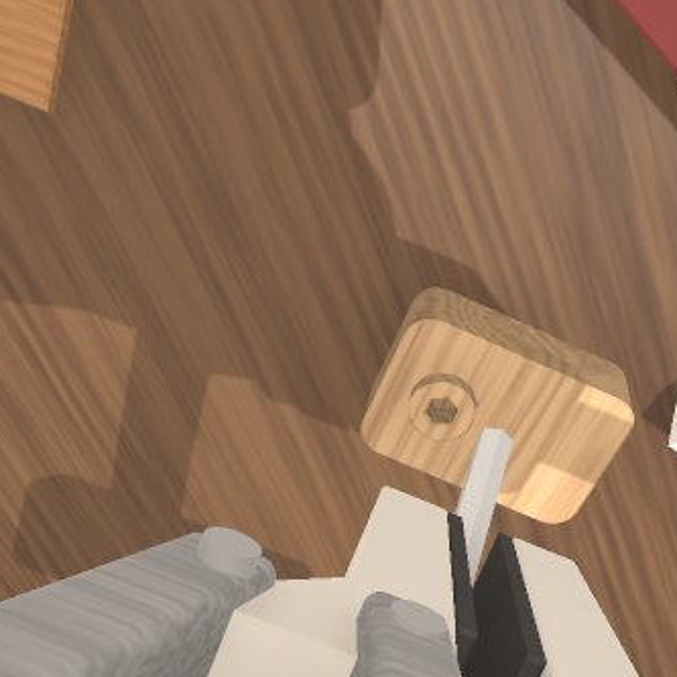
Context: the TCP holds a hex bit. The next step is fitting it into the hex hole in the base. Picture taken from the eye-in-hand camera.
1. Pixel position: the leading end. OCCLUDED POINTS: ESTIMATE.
(495, 438)
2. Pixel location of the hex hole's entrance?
(441, 413)
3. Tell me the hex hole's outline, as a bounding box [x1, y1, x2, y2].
[425, 400, 456, 425]
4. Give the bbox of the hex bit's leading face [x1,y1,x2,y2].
[479, 426, 512, 449]
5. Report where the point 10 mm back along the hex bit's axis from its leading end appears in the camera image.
(480, 490)
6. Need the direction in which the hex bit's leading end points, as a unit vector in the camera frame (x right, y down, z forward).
[0.28, -0.68, 0.67]
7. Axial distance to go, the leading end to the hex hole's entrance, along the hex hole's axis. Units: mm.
26.2 mm
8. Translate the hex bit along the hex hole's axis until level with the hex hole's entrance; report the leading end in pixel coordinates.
(499, 356)
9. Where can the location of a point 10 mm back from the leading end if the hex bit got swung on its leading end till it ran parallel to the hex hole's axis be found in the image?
(494, 477)
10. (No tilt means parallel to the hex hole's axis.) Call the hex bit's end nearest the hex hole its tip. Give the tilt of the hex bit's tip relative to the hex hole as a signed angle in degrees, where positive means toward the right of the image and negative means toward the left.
+9°
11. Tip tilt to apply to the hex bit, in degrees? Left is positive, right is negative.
+9°
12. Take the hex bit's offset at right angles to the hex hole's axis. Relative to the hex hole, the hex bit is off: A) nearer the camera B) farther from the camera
A
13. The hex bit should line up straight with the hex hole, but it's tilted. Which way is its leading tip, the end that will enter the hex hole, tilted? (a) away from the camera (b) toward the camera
b
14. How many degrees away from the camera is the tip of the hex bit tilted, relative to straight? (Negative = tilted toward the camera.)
-16°
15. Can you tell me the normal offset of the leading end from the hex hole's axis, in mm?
15.0
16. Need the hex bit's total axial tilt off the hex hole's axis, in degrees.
18
